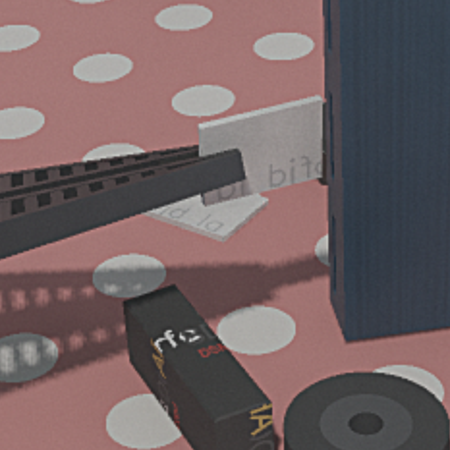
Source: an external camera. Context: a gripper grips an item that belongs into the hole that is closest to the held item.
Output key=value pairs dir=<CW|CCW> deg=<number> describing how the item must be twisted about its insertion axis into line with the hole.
dir=CCW deg=5.5
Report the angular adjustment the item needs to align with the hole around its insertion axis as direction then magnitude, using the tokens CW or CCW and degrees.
CCW 5.5
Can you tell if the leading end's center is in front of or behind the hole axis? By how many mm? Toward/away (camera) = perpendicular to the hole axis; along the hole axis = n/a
Unclear from this view: probably between 14 mm in front and 2 mm in front. A closer look or another angle would help.
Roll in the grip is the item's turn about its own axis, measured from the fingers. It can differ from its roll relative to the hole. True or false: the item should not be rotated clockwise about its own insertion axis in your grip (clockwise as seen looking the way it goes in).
True
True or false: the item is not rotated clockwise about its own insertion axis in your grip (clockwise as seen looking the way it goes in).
False
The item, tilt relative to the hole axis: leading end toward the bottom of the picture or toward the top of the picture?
up
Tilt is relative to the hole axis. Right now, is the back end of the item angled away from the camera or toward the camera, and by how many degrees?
Toward the camera, 9.1 degrees
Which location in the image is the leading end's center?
(321,136)
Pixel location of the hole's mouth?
(331,136)
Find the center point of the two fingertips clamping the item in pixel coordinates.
(239,159)
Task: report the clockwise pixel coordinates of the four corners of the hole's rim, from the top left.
(329,91), (332,96), (333,181), (331,175)
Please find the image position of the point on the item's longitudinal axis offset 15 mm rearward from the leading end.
(265,150)
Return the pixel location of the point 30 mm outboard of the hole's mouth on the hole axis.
(215,153)
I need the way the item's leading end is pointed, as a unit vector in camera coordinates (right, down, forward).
[0.96, -0.24, 0.17]
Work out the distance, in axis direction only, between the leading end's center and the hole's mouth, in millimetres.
4
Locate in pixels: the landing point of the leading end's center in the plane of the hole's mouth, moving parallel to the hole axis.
(335,134)
